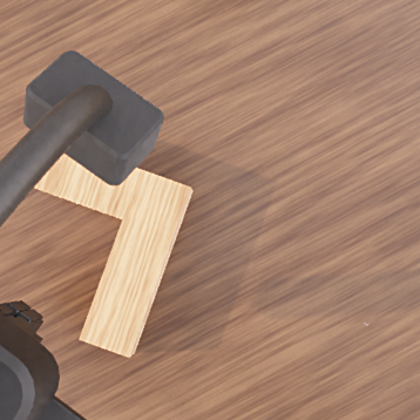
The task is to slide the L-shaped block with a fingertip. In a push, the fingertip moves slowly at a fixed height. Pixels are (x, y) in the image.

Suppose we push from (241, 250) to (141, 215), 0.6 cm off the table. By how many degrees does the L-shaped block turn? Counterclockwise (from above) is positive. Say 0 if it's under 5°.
23
